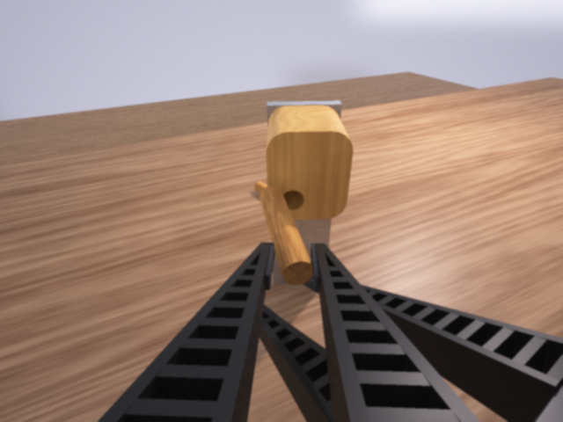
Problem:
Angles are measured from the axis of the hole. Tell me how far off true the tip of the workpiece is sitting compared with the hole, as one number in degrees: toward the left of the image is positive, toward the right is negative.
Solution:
11°
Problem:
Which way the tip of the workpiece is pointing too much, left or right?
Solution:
It points too much to the left.
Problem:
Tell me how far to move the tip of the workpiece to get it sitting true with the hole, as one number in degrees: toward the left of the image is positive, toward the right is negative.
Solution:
-11°
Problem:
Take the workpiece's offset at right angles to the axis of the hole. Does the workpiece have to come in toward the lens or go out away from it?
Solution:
out
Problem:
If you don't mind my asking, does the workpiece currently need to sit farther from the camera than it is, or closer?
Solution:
farther
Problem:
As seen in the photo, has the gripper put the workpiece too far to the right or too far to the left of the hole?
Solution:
It has put it too far to the left.
